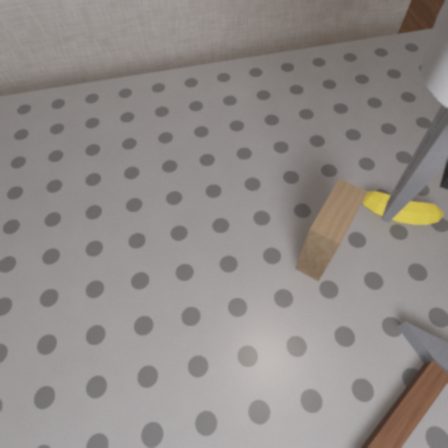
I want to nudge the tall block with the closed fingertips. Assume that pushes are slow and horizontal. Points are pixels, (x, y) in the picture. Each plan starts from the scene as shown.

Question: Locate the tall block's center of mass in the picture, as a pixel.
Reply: (328, 233)

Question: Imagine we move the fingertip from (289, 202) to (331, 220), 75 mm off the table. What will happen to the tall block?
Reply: It starts to tip over.

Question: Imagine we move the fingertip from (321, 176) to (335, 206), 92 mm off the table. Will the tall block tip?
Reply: Yes.
